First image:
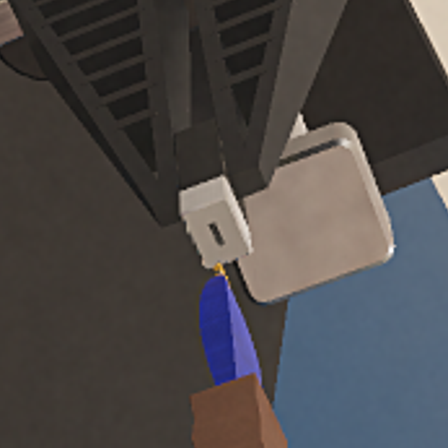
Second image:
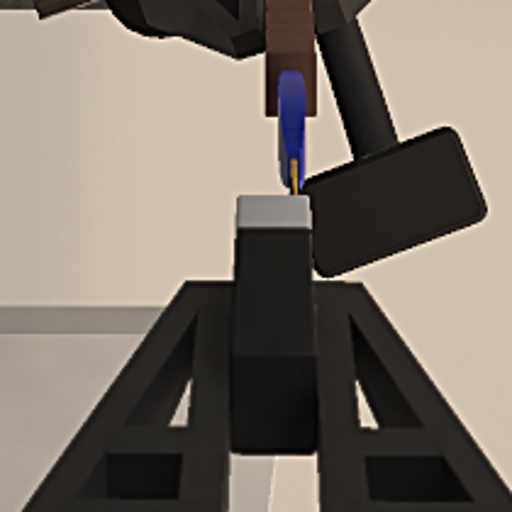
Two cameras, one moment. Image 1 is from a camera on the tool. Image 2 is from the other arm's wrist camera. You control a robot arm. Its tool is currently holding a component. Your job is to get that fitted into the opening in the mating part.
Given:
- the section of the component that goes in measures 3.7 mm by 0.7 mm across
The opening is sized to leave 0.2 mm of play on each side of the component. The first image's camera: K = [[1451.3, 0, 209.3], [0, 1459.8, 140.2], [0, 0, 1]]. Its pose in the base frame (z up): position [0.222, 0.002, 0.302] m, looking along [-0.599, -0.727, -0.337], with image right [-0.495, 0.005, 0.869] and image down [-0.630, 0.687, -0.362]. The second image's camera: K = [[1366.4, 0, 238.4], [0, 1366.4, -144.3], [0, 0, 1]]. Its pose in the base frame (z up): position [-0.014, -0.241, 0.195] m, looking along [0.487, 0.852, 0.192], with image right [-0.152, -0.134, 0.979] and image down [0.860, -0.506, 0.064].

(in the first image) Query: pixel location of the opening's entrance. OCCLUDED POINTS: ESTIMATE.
[216, 234]
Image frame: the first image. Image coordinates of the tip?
[221, 267]
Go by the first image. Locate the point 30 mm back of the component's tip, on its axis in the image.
[238, 414]
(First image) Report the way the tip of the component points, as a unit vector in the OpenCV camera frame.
[-0.05, -0.45, 0.89]
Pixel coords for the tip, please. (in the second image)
[294, 195]
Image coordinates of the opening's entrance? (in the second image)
[273, 238]
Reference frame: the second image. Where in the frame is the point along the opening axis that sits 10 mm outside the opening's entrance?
[273, 188]
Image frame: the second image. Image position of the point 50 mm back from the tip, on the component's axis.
[288, 31]
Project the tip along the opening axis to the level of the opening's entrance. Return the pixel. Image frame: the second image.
[298, 316]
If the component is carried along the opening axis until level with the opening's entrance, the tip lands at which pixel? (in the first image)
[209, 174]
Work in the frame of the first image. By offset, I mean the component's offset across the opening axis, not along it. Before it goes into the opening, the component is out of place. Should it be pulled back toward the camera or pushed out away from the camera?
Pushed out
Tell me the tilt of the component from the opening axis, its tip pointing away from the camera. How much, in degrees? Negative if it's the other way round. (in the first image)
0
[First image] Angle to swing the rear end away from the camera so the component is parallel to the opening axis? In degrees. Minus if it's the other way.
0
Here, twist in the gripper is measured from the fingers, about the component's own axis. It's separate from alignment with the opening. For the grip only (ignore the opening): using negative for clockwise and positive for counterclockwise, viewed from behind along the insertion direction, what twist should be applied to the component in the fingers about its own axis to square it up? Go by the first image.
-19°
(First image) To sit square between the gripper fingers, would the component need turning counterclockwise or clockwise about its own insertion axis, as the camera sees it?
Clockwise
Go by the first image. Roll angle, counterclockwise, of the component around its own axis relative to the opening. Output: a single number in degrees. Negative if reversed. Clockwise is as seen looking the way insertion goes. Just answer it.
0
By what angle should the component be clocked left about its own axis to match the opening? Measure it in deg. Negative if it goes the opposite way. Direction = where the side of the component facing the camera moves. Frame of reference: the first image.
0
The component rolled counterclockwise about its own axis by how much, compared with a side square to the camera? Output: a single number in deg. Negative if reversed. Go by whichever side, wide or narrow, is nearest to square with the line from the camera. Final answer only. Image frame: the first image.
+16
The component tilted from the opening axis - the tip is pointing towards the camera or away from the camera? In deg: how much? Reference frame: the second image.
0 degrees
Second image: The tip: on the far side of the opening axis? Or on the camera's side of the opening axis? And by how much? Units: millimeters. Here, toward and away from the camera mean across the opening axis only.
Far side, 9.4 mm
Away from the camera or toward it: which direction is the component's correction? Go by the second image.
Toward the camera.
